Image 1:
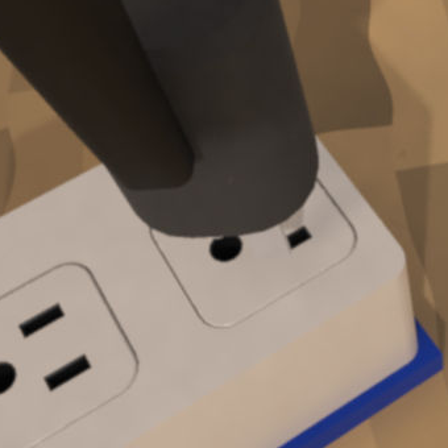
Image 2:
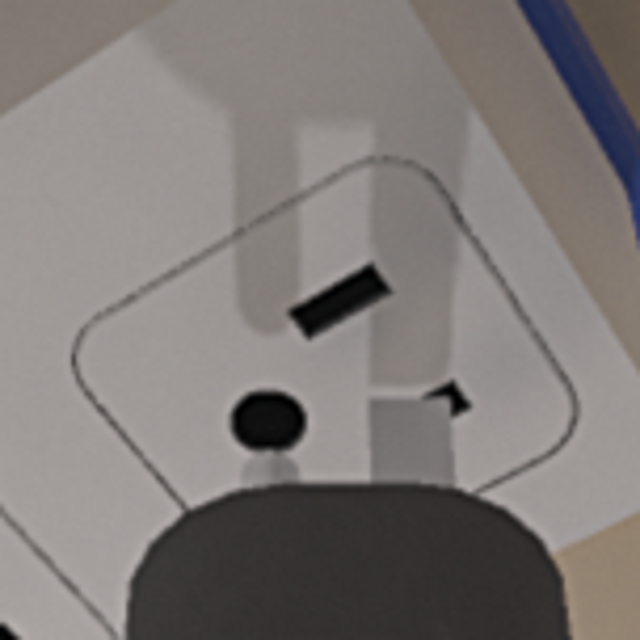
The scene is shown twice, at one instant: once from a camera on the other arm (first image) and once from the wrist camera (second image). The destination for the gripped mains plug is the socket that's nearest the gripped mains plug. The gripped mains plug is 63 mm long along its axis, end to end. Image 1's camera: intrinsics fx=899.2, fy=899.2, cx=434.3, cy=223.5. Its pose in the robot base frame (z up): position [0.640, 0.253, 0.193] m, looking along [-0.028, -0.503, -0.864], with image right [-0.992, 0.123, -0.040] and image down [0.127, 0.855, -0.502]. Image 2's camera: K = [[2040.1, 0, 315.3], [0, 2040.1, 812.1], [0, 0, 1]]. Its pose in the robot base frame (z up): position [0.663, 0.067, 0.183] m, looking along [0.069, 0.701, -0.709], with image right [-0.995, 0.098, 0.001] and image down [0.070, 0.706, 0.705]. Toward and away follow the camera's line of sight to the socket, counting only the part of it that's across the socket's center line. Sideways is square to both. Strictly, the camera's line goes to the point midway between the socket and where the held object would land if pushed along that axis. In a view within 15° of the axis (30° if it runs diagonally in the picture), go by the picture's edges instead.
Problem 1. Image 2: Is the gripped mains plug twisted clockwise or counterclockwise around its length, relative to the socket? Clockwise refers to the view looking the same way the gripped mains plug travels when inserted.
clockwise
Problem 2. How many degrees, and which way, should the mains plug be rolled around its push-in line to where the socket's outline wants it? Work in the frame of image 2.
32° counterclockwise.
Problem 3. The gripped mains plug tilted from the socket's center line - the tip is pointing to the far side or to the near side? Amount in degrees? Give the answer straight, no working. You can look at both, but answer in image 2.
0°
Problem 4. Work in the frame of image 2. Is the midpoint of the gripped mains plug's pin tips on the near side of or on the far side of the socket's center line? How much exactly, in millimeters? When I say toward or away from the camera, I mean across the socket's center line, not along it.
3.1 mm to the far side
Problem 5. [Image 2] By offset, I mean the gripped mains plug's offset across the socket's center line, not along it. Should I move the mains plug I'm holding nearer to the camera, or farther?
I should move it nearer.
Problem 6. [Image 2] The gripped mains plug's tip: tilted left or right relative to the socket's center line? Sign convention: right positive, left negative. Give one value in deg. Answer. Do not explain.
0
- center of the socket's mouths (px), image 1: (252, 232)
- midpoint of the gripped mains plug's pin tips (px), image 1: (249, 227)
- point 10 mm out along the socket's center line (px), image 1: (240, 205)
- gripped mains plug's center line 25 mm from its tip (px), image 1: (216, 151)
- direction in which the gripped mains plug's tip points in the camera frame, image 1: [0.04, 0.50, 0.86]
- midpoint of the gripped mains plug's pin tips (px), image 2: (343, 471)
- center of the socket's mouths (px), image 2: (328, 389)
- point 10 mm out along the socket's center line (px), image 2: (328, 460)
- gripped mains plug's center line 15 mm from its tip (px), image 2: (345, 587)
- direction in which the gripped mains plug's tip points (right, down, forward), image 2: [0.00, -0.70, 0.71]
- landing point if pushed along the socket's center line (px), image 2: (342, 421)
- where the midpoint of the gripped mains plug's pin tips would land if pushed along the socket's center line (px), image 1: (257, 245)
